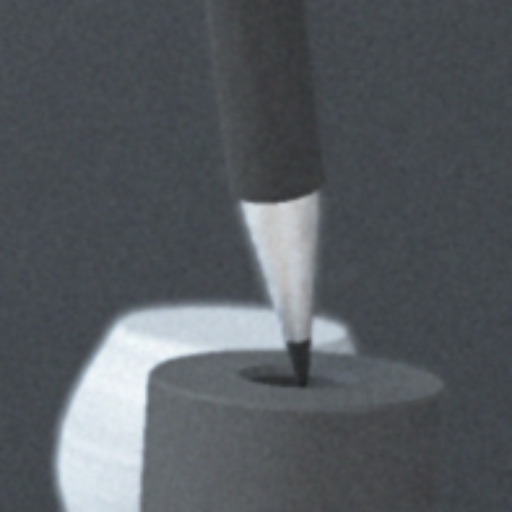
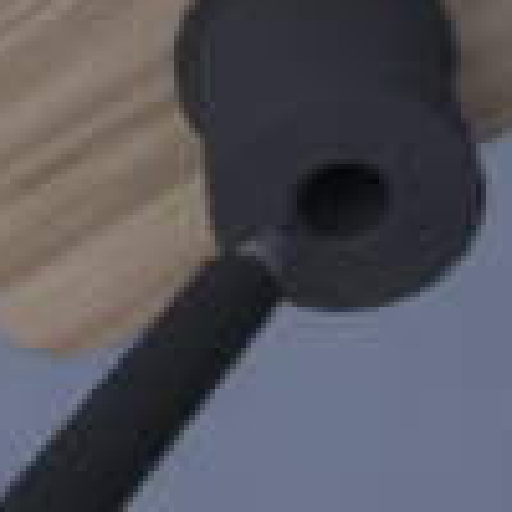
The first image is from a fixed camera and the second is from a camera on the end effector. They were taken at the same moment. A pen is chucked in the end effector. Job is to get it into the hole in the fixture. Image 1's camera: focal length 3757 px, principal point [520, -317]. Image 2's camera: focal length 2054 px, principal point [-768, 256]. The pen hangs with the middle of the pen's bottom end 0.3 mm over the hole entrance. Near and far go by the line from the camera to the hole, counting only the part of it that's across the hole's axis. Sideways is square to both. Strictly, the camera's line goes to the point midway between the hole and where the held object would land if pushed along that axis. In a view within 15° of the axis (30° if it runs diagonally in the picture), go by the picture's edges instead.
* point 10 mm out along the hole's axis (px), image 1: [305, 247]
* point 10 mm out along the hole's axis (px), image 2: [354, 251]
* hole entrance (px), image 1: [298, 376]
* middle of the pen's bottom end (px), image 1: [303, 385]
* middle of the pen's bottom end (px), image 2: [289, 225]
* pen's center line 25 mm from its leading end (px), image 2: [208, 324]
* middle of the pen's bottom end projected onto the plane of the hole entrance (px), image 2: [288, 224]

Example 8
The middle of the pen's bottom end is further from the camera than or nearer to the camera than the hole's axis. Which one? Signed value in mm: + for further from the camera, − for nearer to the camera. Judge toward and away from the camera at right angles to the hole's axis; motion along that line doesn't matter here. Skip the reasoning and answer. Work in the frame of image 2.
1

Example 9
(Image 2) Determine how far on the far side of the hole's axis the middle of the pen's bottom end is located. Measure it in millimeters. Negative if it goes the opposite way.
1

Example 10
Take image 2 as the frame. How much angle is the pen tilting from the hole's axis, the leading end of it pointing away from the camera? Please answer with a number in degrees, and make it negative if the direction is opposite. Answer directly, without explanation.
7.8
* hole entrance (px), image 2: [344, 204]
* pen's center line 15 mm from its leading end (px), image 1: [281, 204]

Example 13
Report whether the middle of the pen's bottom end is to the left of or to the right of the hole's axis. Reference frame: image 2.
left
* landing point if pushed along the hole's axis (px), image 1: [303, 389]

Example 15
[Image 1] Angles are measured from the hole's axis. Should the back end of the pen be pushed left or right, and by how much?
Right, 9.6°

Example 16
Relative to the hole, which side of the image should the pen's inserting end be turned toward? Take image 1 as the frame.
Left

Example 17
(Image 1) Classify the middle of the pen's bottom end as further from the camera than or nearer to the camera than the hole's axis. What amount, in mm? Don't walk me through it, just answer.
nearer, 5 mm

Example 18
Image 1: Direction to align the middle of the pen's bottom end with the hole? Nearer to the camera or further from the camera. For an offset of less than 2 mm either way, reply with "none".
further

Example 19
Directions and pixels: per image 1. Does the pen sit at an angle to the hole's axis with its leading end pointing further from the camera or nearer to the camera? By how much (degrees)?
further, 16.2°

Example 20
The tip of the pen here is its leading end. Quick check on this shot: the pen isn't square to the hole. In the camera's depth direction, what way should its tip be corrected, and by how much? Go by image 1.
Toward the camera, 16.2°
